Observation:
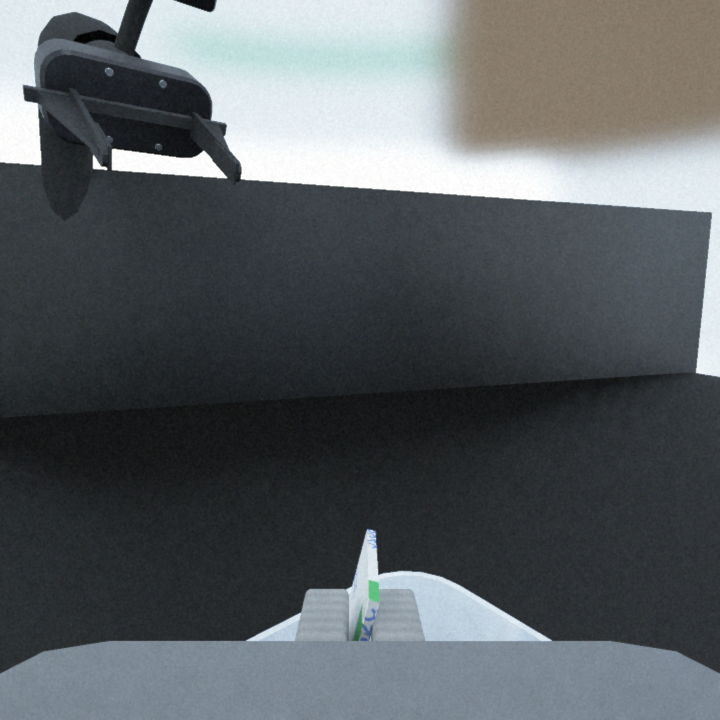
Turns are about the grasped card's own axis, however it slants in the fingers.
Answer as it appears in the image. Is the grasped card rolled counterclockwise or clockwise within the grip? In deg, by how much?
Clockwise, 14 degrees
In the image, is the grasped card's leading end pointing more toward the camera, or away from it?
Away
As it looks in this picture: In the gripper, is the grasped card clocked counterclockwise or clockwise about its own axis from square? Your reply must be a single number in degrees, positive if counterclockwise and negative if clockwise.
-14
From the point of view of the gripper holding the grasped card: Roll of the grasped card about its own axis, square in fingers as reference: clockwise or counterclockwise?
Clockwise
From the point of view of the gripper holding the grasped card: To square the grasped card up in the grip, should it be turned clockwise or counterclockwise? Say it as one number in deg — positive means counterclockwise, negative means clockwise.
14
